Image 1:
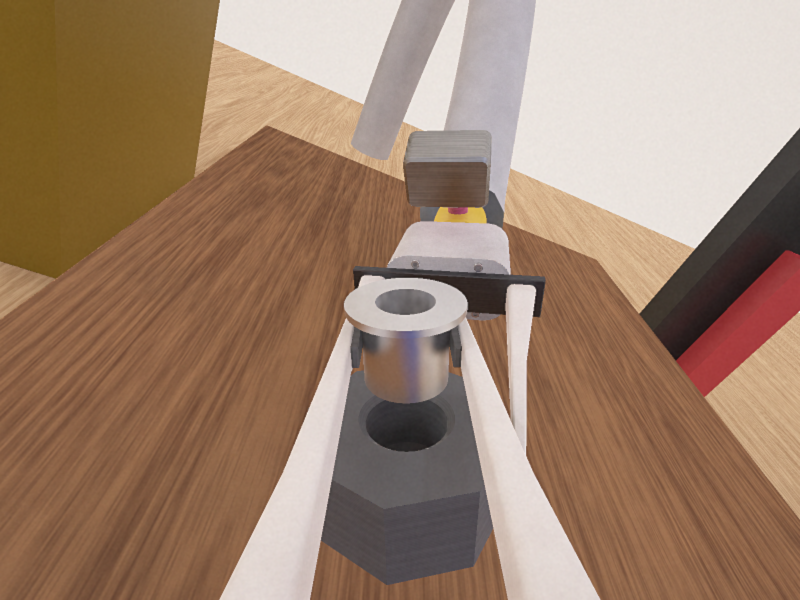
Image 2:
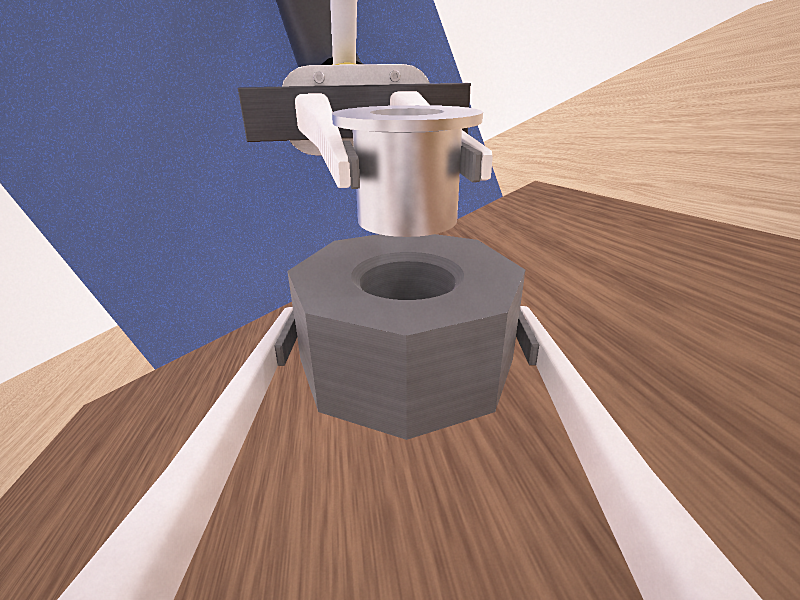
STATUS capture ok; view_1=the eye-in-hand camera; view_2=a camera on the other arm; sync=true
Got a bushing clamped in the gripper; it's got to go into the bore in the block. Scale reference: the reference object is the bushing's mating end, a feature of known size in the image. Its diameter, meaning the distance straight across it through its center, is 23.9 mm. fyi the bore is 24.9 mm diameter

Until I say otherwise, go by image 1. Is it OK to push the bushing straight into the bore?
Yes. It's lined up and straight, so push it straight in.
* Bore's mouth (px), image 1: [406, 416]
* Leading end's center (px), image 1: [406, 376]
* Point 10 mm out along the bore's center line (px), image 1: [406, 389]
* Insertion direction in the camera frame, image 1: [0.02, 0.90, 0.43]
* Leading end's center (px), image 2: [407, 219]
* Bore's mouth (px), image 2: [407, 273]
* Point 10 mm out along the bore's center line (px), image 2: [407, 236]
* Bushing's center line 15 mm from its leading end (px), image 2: [407, 155]
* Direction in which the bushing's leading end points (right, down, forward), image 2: [0.01, 0.88, 0.48]
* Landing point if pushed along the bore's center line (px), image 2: [407, 273]
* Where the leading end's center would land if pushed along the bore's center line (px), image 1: [406, 416]
